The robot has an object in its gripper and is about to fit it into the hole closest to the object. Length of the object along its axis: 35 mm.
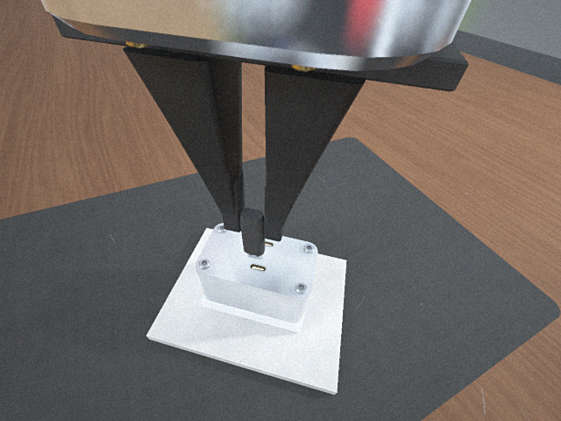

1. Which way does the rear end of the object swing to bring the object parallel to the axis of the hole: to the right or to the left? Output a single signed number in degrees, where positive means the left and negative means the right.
-2
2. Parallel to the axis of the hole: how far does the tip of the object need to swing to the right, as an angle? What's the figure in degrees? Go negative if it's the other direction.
-2
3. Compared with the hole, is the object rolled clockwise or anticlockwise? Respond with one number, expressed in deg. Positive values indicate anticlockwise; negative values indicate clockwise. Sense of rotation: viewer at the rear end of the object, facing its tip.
0
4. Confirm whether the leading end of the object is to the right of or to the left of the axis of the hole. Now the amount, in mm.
1.6 mm left
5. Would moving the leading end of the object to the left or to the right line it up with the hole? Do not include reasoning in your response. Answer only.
right
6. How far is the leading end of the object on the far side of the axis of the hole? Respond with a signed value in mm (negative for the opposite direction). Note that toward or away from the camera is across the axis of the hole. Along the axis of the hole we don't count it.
-0.3
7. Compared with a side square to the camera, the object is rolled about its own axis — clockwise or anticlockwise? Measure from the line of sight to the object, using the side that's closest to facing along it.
clockwise
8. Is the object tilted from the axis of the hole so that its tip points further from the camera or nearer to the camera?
further
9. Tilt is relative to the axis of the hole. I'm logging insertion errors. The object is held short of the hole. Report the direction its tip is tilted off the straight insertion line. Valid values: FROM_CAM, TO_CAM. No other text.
FROM_CAM
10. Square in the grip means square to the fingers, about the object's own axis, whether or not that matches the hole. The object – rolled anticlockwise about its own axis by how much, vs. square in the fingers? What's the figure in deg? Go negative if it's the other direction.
0
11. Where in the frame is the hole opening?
[258, 267]
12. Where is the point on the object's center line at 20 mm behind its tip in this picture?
[253, 234]
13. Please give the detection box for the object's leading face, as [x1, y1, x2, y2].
[247, 253, 262, 259]
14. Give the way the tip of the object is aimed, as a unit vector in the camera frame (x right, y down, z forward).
[-0.02, 0.65, 0.76]
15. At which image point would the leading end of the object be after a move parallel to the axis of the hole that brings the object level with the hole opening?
[255, 268]
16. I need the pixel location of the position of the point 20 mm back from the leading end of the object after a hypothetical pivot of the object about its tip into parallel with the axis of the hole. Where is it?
[254, 232]
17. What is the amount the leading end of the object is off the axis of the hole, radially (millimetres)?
1.6
